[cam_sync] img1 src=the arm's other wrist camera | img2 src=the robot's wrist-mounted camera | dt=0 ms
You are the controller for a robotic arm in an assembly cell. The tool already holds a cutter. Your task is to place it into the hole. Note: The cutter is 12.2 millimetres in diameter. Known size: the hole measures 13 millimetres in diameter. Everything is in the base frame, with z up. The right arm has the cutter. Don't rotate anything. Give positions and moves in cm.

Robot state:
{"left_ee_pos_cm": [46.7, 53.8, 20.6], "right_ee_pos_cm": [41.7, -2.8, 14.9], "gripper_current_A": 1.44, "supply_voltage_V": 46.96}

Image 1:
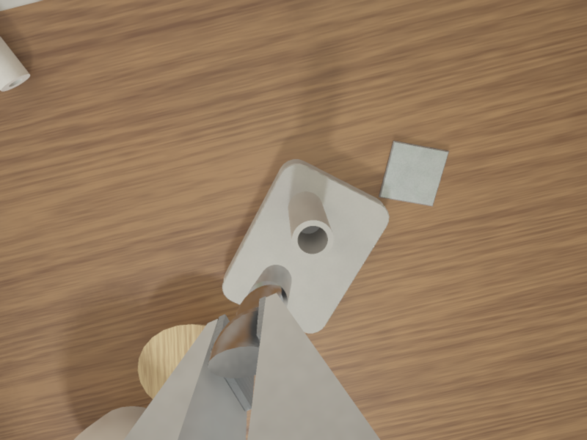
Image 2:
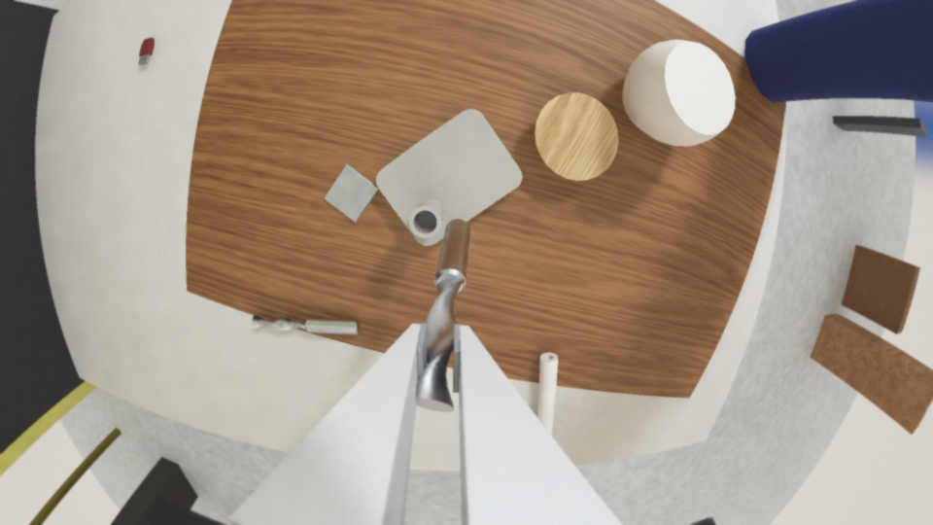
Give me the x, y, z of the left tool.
[46.7, 53.8, 20.6]
